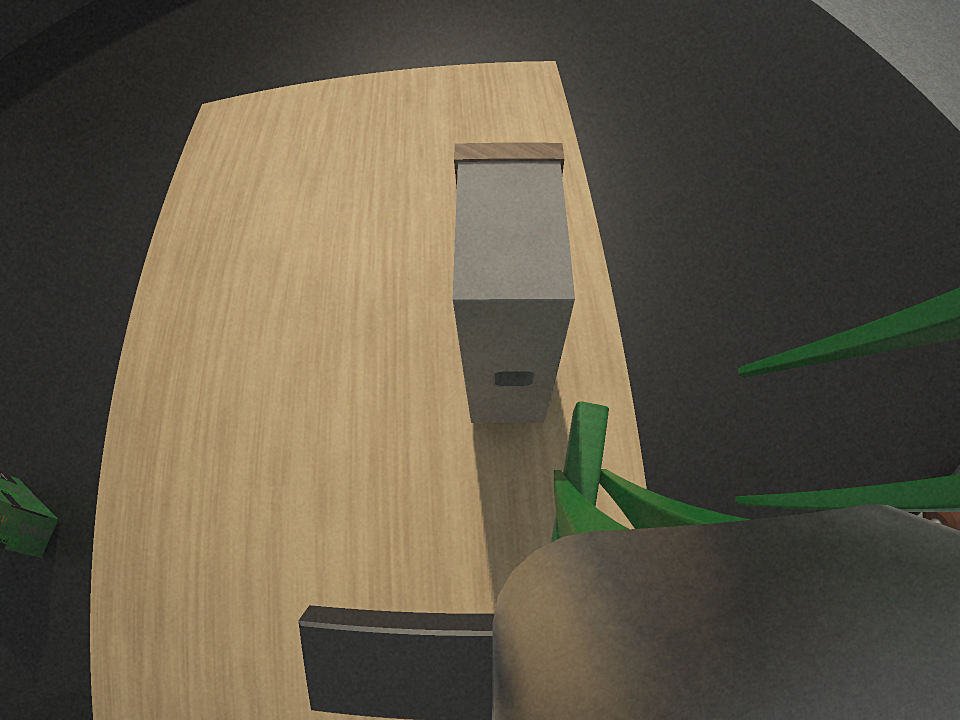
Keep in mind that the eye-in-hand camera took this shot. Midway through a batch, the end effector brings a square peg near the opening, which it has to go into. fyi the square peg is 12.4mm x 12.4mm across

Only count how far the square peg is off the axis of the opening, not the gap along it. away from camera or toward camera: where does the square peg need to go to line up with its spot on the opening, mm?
toward camera, 10.7 mm

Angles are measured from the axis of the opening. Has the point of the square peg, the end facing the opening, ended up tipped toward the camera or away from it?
Away from it

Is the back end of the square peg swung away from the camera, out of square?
No

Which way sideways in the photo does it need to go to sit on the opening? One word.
left

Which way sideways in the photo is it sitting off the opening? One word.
right

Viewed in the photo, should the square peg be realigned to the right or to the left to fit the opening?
Left

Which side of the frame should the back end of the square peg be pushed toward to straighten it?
Right

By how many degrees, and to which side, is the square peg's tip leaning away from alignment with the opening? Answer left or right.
12 degrees, right
